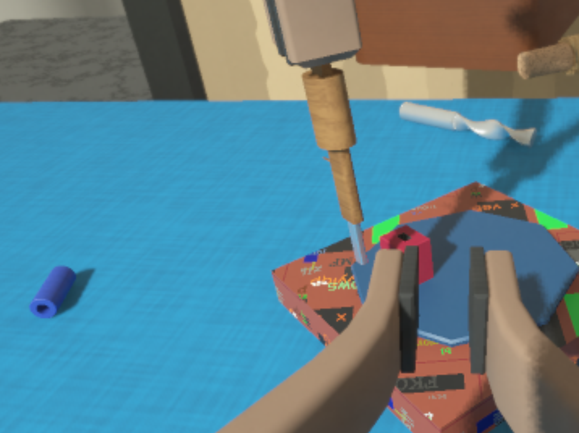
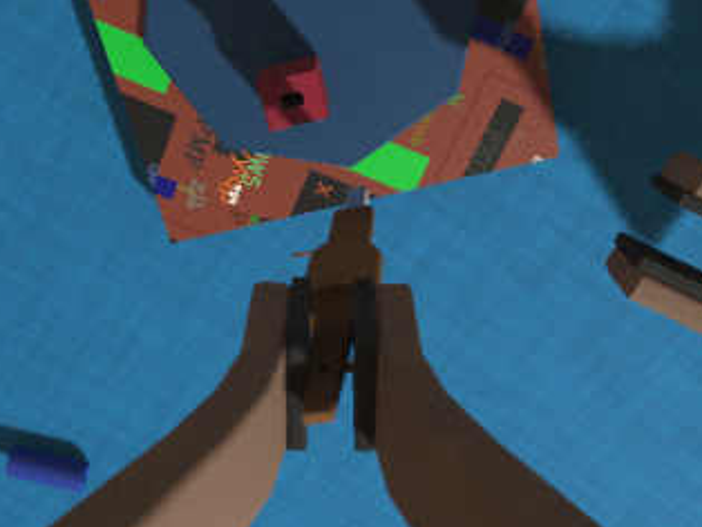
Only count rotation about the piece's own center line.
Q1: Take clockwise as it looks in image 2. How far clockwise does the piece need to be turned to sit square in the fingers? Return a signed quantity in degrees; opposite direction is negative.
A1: 12
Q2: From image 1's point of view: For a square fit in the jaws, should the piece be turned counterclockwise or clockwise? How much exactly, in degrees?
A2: 12° clockwise
